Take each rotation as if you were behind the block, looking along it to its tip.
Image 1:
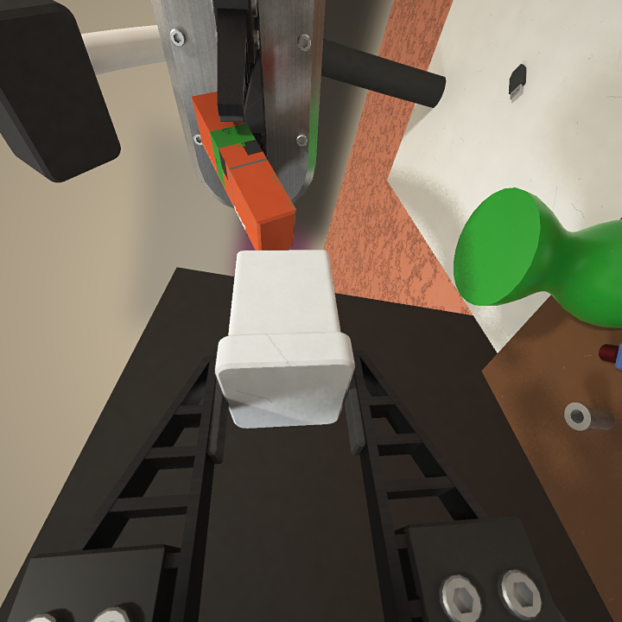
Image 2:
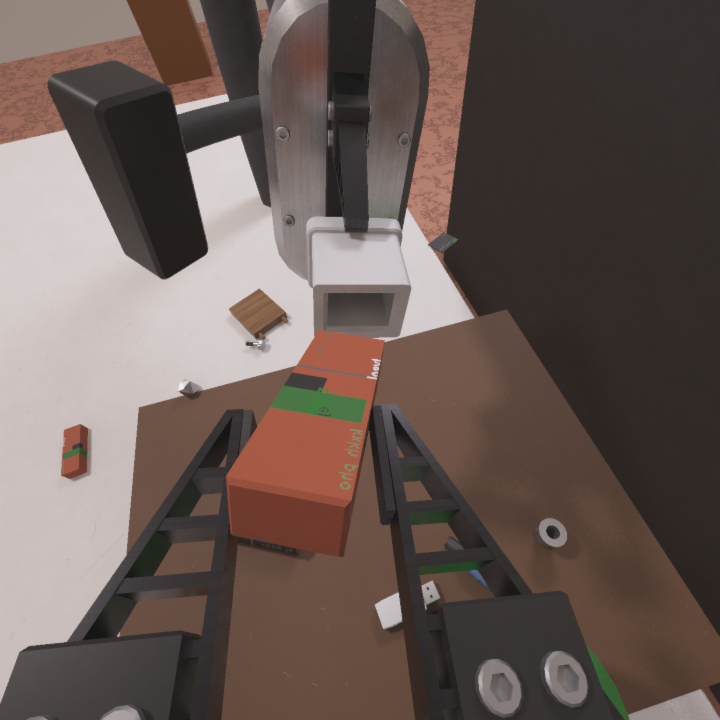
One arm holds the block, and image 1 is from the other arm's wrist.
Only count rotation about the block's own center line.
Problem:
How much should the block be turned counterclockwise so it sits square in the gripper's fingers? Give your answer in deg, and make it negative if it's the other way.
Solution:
4
